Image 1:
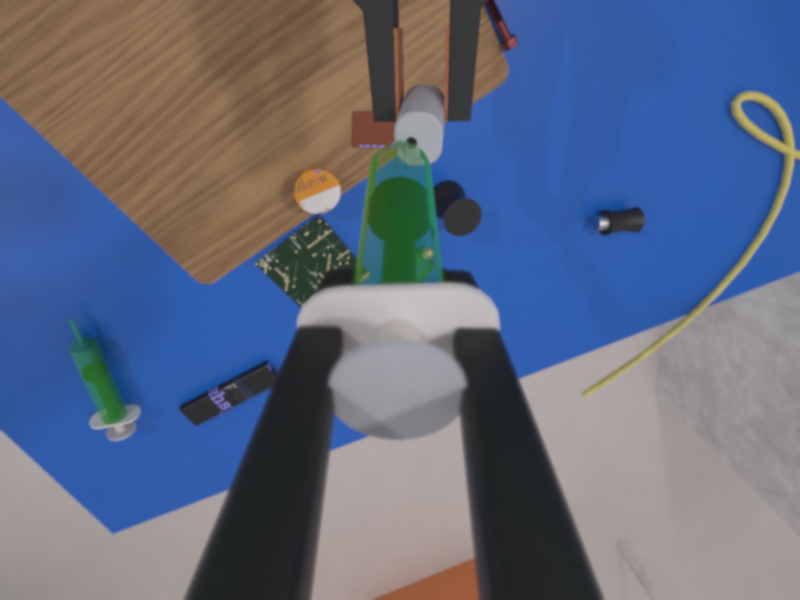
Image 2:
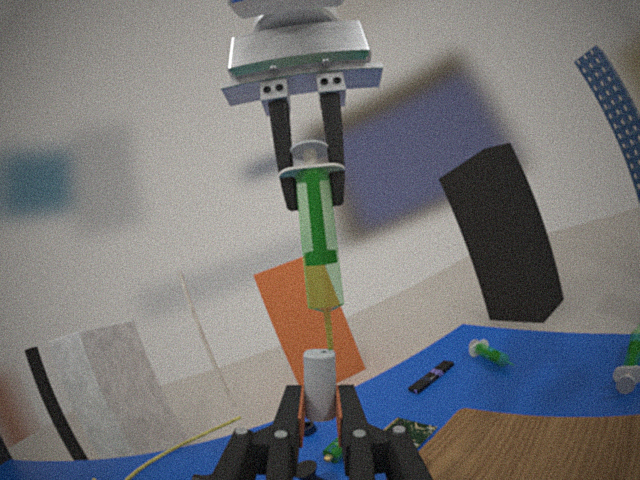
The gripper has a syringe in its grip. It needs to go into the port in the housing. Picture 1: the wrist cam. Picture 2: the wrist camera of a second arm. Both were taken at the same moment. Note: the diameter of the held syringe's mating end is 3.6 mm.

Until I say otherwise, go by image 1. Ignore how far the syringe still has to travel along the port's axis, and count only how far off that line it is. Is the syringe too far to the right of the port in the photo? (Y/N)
N
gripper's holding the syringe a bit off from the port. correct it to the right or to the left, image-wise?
to the right
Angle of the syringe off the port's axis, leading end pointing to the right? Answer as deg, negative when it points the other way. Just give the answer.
-5
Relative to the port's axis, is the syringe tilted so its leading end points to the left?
yes
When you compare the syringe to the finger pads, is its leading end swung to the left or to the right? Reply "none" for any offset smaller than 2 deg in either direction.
none
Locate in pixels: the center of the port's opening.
(411, 143)
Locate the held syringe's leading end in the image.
(400, 144)
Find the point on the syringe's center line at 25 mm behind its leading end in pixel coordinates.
(400, 175)
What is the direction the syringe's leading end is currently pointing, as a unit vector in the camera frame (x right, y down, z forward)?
[0.00, -0.61, 0.79]
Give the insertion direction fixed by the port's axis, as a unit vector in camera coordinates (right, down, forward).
[0.10, -0.59, 0.80]
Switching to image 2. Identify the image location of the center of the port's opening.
(324, 352)
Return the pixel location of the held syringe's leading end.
(330, 349)
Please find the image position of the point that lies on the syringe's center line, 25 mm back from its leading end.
(325, 301)
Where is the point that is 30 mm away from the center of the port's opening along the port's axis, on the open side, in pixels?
(323, 294)
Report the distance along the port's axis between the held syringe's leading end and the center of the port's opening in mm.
1.3 mm
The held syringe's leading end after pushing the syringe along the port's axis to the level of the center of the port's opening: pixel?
(330, 352)
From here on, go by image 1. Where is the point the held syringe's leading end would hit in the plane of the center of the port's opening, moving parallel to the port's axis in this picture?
(400, 142)
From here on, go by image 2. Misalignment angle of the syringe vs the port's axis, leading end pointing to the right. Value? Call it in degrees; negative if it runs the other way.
5
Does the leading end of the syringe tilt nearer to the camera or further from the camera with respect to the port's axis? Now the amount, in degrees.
1 deg nearer
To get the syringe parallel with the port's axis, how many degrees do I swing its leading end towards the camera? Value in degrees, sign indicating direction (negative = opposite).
-1
